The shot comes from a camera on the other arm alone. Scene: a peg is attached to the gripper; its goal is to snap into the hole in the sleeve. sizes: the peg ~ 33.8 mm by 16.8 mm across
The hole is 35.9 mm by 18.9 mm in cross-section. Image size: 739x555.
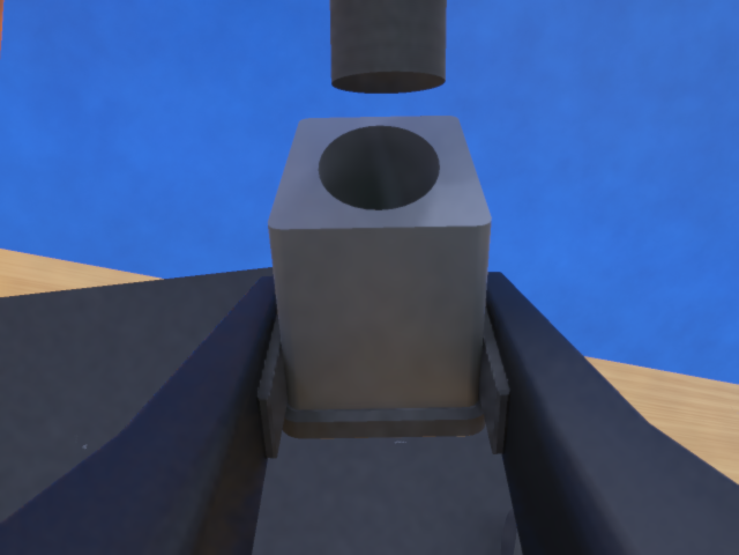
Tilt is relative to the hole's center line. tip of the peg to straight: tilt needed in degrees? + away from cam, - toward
+20°
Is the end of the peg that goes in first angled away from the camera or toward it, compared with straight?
toward
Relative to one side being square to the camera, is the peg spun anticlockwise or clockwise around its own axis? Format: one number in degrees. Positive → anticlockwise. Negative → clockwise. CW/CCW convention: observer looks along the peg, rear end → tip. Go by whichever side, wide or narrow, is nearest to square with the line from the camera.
4
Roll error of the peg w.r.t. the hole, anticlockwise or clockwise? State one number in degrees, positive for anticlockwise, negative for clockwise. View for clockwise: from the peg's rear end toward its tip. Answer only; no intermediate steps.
3
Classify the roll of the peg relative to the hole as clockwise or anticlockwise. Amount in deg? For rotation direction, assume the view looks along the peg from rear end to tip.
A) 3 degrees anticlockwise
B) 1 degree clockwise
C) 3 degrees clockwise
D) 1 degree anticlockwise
A
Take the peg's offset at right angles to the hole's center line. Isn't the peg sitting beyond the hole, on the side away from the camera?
Yes
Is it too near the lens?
No
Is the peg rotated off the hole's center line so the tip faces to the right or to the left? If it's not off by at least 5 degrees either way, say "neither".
neither
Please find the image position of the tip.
(387, 84)
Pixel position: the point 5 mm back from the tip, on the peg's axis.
(387, 49)
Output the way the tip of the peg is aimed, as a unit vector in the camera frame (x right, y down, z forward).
[0.00, 0.98, 0.19]
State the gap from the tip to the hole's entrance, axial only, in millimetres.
11 mm
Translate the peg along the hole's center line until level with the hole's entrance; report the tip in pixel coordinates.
(388, 157)
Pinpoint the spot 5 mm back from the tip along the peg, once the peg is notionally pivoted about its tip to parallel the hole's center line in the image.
(386, 49)
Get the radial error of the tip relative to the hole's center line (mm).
2 mm
